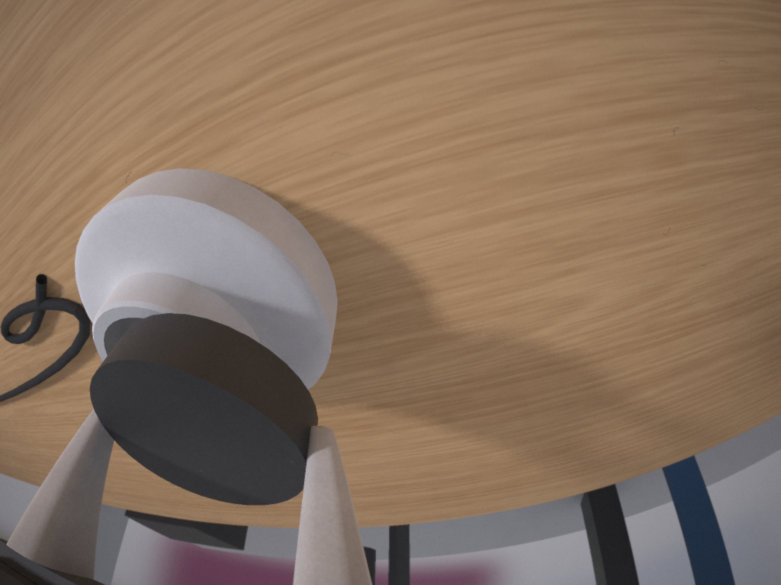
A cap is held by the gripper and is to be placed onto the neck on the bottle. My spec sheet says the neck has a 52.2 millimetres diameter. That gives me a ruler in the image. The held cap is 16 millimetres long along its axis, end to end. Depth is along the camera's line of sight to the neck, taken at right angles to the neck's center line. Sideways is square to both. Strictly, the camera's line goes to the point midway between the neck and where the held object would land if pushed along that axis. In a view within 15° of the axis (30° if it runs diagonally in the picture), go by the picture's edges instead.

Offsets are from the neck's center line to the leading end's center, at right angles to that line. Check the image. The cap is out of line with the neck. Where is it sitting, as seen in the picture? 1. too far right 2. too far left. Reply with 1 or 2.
1

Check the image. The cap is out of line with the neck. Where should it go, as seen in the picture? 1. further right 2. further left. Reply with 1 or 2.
2

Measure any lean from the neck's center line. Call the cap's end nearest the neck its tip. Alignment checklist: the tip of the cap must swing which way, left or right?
left

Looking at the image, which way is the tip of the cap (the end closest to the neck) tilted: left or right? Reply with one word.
right

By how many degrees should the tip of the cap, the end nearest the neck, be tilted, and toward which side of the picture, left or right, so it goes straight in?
5° to the left

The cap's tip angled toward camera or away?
away

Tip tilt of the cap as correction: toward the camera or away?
As correction, the tip should be tilted 5° toward the camera.

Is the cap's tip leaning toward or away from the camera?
It's leaning away from the camera.
